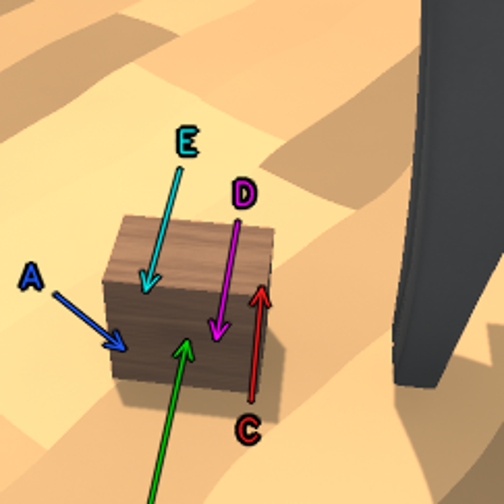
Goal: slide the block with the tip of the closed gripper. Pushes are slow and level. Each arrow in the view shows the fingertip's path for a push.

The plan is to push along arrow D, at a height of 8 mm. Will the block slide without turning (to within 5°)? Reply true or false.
false
